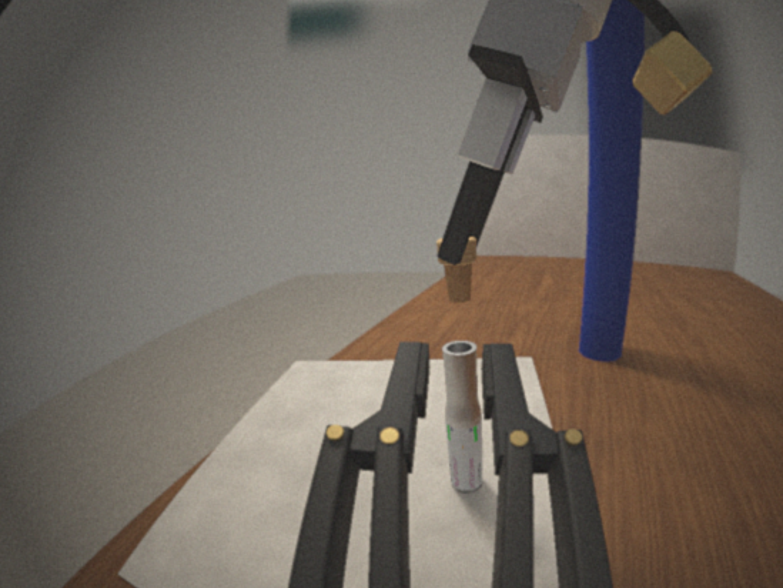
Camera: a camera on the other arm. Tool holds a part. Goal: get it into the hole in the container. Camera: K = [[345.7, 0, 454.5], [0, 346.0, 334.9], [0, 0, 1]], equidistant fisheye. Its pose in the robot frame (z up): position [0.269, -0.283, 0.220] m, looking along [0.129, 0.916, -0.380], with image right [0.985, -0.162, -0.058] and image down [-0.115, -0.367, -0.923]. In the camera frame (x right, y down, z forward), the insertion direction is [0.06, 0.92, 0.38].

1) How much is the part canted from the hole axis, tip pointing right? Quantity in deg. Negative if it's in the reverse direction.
0
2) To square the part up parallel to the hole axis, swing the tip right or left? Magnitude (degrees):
0 degrees
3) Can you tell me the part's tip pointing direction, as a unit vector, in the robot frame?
[0.01, 0.02, -1.00]
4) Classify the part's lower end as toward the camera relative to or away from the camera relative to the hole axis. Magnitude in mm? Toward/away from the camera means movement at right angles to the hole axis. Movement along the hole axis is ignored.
Can't tell exactly from this view: somewhere between 10.0 mm toward and 0.0 mm. A closer look or another angle would help.
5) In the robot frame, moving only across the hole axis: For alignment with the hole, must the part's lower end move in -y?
no
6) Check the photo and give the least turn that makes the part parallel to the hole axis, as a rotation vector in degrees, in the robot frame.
[-1, 1, 0]
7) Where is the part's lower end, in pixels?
(459, 299)
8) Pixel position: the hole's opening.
(459, 347)
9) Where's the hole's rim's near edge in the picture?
(459, 353)
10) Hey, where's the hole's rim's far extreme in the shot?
(459, 342)
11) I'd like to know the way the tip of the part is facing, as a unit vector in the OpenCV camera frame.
[0.06, 0.91, 0.40]
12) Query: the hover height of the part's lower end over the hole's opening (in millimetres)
34.0 mm
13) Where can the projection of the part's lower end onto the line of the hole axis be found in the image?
(456, 297)
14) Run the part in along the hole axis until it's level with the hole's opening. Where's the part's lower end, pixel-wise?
(462, 349)
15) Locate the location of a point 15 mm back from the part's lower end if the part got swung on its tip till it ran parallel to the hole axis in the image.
(458, 275)
